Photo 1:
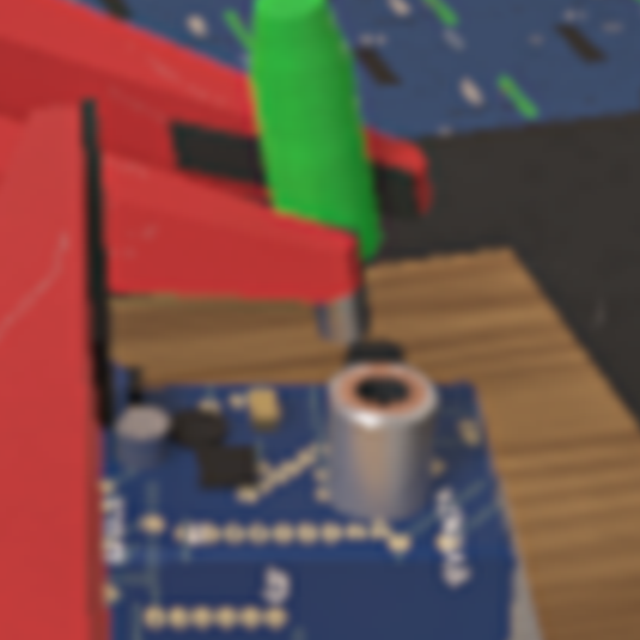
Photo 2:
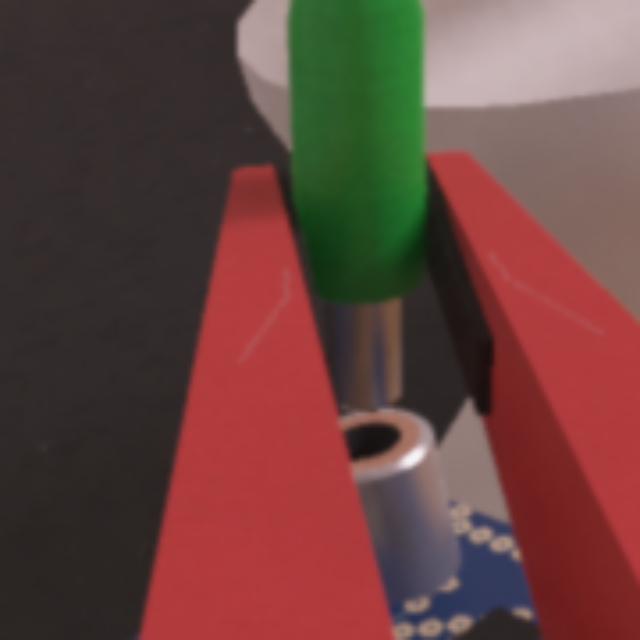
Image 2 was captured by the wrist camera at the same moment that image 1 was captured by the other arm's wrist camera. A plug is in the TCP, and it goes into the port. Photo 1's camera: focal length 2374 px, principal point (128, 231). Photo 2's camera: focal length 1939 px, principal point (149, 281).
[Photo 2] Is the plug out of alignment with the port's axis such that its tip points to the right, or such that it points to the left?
left
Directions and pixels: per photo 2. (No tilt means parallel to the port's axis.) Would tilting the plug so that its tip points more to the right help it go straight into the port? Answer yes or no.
yes
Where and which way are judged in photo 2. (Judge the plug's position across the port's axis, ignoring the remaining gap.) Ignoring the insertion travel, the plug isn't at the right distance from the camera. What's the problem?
It's too close to the camera.
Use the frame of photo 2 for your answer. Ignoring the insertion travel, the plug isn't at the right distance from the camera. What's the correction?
Move it farther from the camera.
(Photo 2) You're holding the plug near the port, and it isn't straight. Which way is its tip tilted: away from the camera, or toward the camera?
away
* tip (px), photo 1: (346, 332)
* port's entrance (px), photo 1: (382, 390)
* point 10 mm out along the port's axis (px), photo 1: (386, 304)
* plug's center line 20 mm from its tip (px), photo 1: (317, 164)
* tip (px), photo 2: (364, 399)
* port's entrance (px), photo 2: (365, 441)
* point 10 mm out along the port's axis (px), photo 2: (337, 331)
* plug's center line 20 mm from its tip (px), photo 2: (358, 161)
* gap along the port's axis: 5.8 mm
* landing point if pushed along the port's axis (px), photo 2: (380, 464)
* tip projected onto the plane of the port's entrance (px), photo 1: (344, 381)
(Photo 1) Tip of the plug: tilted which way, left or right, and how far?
9° to the right
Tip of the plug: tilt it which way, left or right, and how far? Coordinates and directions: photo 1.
9° to the left
